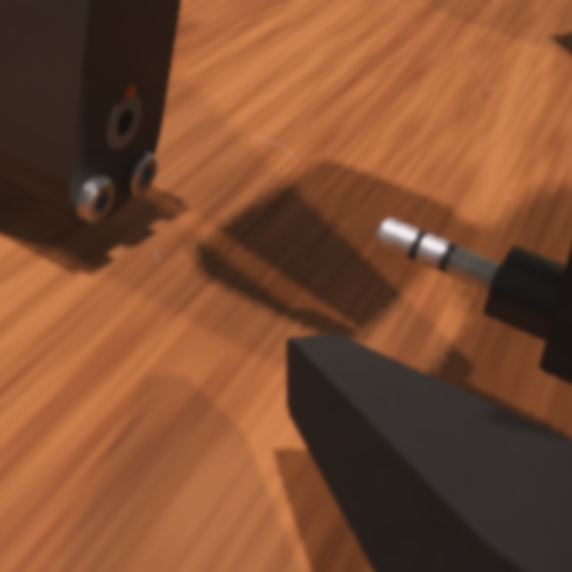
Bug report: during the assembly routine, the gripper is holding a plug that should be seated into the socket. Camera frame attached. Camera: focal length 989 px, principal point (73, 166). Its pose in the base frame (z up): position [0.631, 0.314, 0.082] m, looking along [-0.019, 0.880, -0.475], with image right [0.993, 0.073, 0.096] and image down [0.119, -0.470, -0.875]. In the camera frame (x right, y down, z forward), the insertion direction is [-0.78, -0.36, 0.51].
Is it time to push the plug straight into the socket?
Yes. It's lined up and straight, so guide it straight in.
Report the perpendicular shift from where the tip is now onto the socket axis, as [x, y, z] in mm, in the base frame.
[0.0, 0.0, -0.1]
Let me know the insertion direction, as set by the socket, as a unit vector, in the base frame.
[-0.83, 0.56, 0.00]
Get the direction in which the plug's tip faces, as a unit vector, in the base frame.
[-0.83, 0.56, -0.01]
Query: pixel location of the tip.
(380, 230)
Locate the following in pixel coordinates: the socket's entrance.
(124, 122)
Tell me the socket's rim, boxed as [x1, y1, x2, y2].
[116, 109, 133, 135]
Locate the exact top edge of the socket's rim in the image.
(130, 109)
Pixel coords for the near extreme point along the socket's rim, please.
(118, 119)
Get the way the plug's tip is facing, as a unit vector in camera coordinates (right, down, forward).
[-0.78, -0.36, 0.52]
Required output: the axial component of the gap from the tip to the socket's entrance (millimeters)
37 mm
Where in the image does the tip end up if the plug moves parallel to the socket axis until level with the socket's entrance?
(124, 122)
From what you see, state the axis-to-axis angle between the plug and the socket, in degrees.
0°
